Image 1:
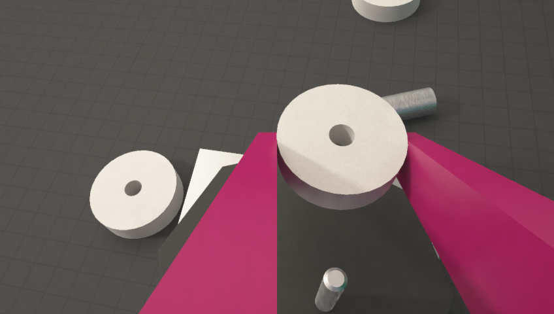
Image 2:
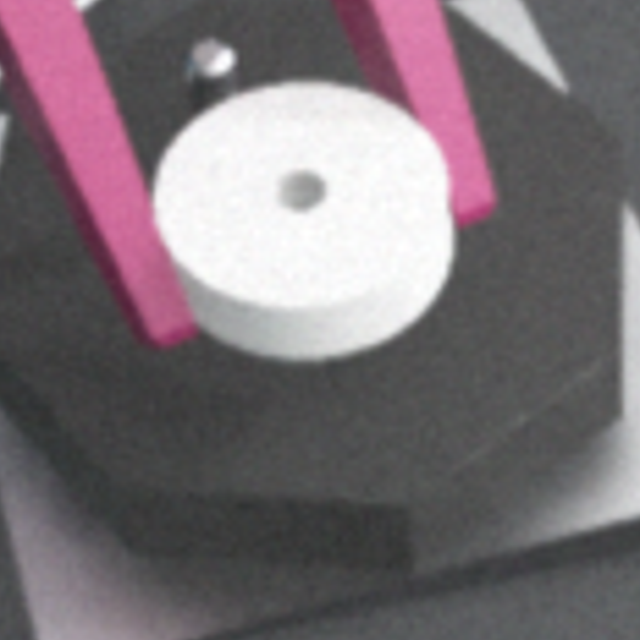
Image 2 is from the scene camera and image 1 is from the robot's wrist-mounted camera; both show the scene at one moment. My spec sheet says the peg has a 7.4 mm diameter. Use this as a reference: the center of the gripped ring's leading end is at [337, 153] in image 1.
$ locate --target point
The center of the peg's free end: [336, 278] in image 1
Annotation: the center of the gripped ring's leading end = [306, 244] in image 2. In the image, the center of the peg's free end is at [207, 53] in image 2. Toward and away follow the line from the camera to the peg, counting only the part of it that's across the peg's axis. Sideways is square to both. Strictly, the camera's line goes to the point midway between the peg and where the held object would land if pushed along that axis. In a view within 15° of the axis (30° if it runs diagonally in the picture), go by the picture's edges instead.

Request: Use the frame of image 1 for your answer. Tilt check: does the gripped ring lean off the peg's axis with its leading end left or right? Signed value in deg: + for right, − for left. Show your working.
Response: Leading end at [337, 153]
10 mm back along its center line: [340, 138]
If it were straight, that would be at [340, 138]
The difference has a component of 0.0 px right
At about 3.0 px/mm, that's 0.0 / 3.0 = 0.0 mm
Its back end leans asin(0.0 / 10) = 0° that way
So: 0
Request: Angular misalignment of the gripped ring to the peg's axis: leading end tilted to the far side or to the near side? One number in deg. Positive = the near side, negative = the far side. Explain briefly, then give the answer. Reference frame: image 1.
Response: If it were straight, the gripped ring would be seen about 31° from end-on
It's seen about 31° from end-on
Its back end leans 31 - 31 = 0°
So: 0
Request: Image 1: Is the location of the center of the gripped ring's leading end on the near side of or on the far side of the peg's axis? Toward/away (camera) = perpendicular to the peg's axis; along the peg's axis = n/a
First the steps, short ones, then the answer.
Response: Image 1: leading end at [337, 153], peg at [336, 278]
Image 2: leading end at [306, 244], peg at [207, 53]
Let g be the gap along the axis, d the offset away from image 1's camera, and s the offset to the right in image 1
s ≈ -11.7 mm
In image 1 it looks 38.5 mm out along the axis: 0.27 g + 0.95 d + 0.15 s = 38.5
In image 2 it looks -30.4 mm out along the axis: 0.7 g - 0.72 d + 0.01 s = -30.4
Solving: g = 0.2 mm, d = 42.3 mm
So: Far side
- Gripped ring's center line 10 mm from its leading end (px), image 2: [301, 200]
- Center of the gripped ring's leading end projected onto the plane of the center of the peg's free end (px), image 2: [306, 245]
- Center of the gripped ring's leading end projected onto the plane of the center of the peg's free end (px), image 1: [337, 154]
